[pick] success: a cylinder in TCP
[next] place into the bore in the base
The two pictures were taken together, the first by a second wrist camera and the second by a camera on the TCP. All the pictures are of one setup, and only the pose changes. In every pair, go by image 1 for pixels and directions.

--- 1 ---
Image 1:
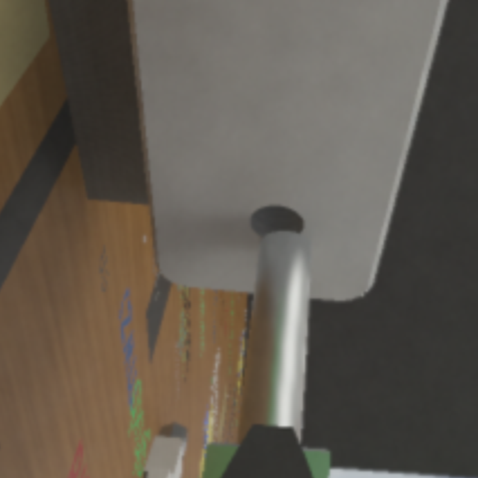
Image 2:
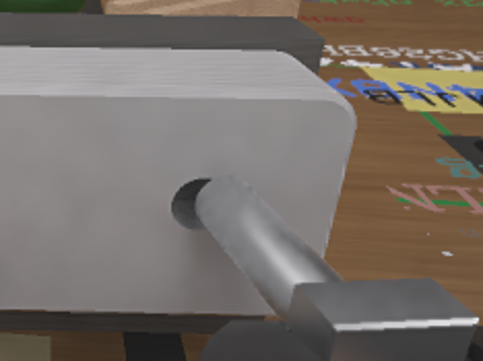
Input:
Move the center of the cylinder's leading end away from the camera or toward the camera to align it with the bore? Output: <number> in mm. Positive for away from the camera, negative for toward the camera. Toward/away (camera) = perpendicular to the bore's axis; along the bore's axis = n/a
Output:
-2.7
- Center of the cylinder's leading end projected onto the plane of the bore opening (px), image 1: (287, 233)

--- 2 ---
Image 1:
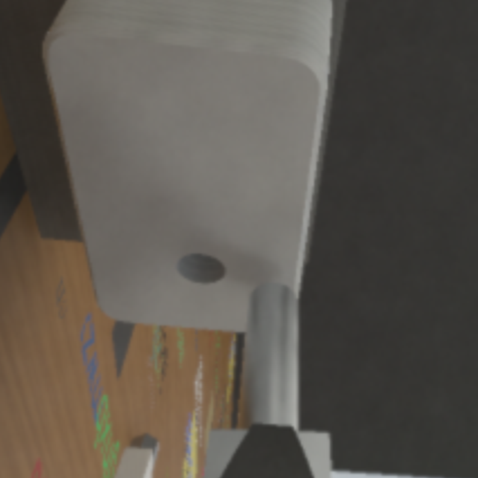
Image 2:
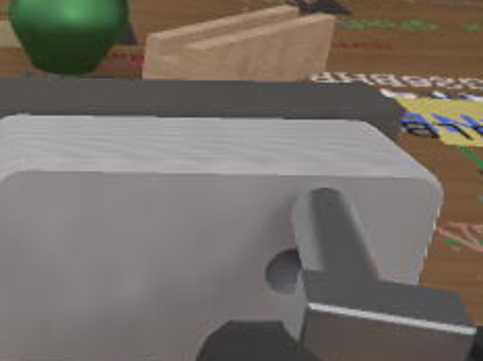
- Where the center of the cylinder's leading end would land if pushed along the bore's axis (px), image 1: (275, 274)

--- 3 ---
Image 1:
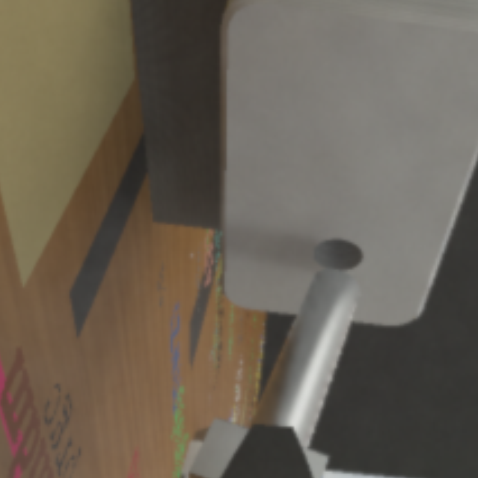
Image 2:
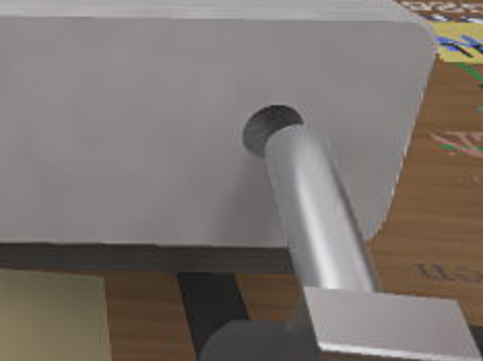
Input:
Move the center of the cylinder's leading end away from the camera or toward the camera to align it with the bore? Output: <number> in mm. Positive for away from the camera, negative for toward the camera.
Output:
-1.4
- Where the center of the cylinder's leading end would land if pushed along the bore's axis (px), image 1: (338, 259)

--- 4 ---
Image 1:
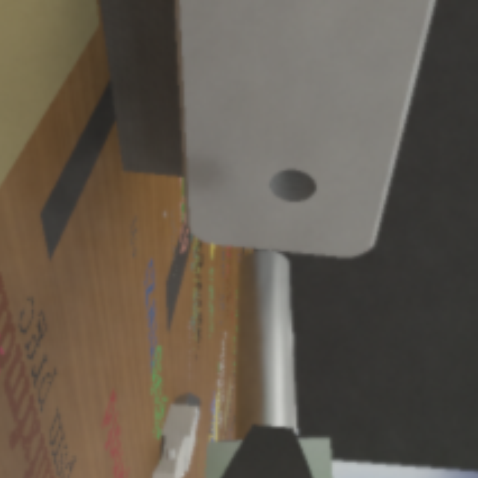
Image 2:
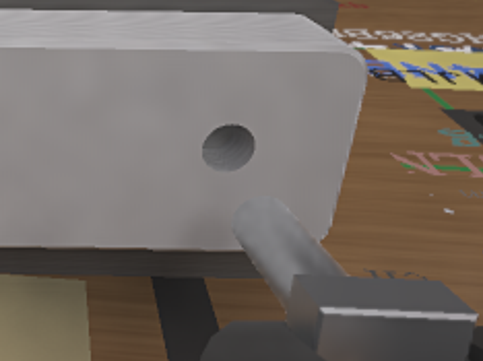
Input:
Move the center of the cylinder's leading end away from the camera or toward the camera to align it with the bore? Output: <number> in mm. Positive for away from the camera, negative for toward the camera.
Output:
0.5
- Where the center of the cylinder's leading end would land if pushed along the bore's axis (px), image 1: (274, 182)

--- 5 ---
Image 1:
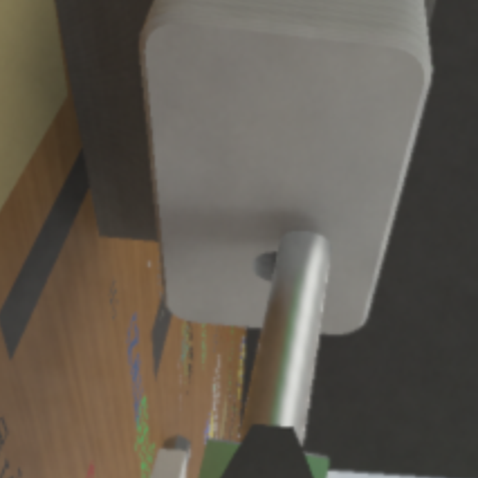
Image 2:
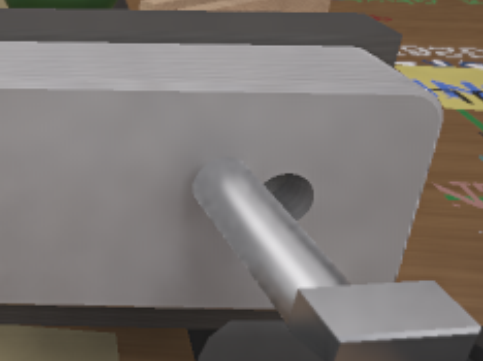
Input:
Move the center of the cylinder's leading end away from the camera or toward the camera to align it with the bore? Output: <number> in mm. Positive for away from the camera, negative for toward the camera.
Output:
13.0
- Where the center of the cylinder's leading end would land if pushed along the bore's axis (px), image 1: (307, 229)
